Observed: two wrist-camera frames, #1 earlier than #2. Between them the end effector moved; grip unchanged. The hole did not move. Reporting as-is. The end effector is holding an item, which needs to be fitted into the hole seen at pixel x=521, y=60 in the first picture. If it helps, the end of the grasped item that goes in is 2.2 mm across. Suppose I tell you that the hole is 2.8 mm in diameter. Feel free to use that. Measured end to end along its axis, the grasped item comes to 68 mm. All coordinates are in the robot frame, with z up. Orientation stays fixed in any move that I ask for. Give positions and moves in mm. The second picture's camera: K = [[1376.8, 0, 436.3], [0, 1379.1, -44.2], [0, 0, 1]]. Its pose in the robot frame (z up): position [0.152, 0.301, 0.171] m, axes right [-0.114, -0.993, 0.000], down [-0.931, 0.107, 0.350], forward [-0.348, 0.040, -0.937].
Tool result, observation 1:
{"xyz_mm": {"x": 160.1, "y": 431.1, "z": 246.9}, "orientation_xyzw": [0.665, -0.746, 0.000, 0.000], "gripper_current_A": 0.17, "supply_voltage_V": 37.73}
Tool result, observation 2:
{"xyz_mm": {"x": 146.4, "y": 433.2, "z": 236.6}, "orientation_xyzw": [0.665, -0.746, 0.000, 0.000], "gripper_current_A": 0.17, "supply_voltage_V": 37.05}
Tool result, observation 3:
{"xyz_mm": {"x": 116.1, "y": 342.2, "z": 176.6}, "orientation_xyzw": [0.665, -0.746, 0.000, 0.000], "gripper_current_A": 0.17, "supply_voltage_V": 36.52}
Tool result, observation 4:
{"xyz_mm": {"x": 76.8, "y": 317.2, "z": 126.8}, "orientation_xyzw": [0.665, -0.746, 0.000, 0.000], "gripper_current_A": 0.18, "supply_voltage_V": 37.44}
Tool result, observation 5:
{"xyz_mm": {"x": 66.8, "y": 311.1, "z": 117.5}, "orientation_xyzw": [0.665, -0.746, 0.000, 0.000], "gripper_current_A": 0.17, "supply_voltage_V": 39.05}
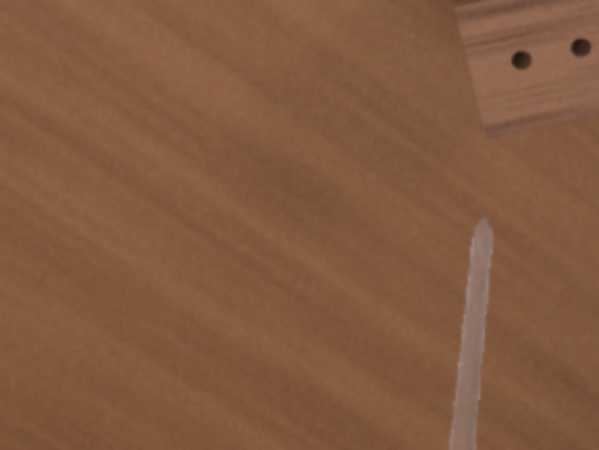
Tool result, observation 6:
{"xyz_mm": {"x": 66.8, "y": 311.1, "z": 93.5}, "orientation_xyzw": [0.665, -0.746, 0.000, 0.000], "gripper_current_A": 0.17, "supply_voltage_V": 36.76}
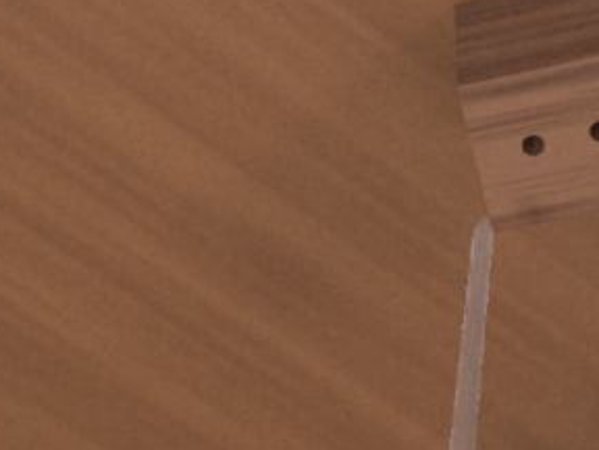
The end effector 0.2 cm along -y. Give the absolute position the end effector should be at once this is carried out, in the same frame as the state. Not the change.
{"x": 66.8, "y": 309.1, "z": 93.5}
